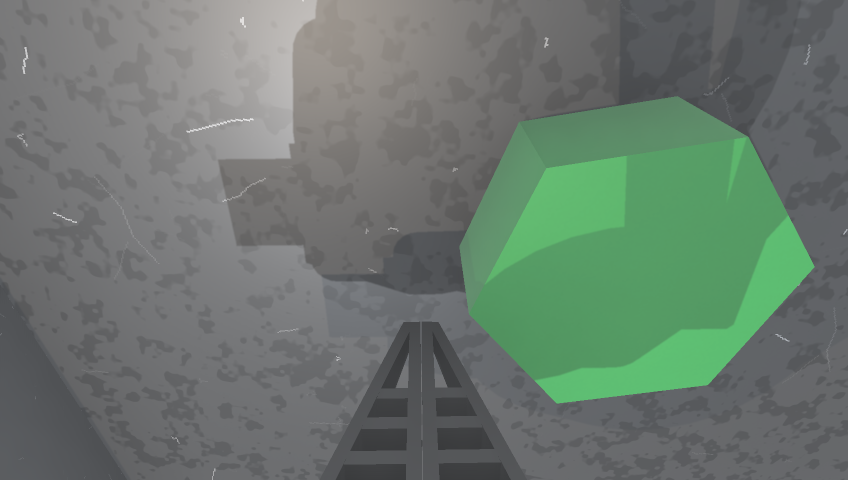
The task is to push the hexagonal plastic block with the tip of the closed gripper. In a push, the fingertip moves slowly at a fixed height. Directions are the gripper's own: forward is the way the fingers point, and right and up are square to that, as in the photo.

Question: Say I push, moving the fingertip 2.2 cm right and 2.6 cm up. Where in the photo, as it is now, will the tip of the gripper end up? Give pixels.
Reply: [515, 241]

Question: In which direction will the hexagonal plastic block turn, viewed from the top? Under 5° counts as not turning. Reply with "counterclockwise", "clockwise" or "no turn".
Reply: clockwise

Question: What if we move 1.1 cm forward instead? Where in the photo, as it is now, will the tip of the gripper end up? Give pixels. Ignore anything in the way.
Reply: [420, 304]

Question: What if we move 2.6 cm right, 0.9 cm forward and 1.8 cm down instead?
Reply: [509, 355]

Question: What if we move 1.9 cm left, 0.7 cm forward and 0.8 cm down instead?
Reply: [354, 336]

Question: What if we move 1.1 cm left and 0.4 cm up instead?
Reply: [378, 319]
